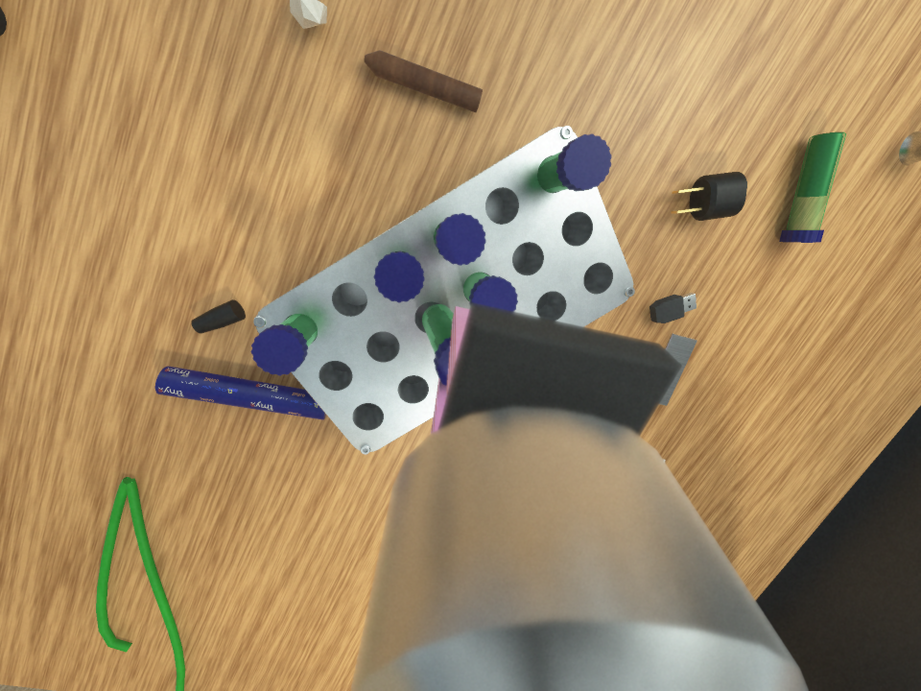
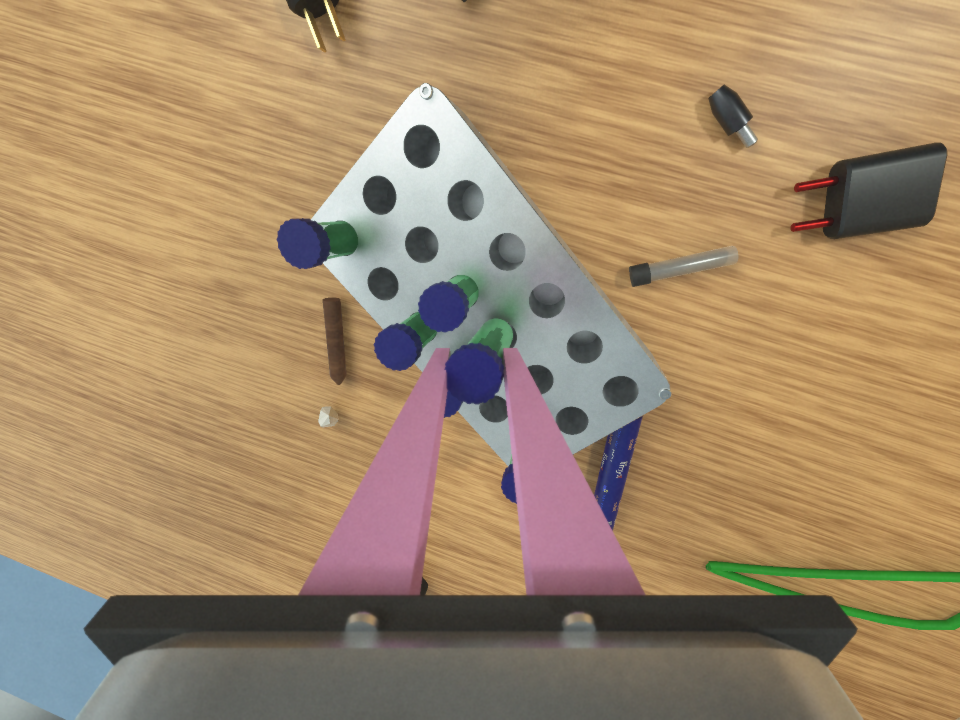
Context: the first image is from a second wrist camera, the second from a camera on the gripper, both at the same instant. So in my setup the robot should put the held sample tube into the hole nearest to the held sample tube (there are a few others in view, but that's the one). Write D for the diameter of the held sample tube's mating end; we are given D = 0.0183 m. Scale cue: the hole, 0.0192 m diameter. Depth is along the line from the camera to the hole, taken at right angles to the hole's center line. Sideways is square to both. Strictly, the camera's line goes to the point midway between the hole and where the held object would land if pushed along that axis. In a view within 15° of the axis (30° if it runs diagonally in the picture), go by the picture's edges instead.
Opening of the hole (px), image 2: (500,337)
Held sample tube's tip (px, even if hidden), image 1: (437,319)
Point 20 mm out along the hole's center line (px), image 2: (494,349)
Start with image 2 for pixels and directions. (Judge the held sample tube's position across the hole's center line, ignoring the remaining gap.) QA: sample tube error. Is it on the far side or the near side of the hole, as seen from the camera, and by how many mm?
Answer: Near side, 2.5 mm
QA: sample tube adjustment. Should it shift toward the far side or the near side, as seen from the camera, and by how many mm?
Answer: Far side, 2.5 mm
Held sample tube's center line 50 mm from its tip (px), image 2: (480,361)
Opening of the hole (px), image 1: (431,318)
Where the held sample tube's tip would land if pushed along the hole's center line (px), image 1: (436,316)
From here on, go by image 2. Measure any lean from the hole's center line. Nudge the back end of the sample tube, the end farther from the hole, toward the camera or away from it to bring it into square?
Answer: Away from it
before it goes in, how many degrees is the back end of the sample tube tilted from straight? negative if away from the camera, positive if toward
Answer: +4°
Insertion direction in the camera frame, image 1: [-0.15, -0.30, 0.94]
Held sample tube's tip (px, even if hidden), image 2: (496,334)
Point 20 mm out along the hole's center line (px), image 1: (433,326)
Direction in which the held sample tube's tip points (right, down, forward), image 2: [0.18, -0.30, 0.94]
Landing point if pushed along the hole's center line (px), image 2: (498,331)
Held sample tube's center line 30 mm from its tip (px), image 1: (447,335)
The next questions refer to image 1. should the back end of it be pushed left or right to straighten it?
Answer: left
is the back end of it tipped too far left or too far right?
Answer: right
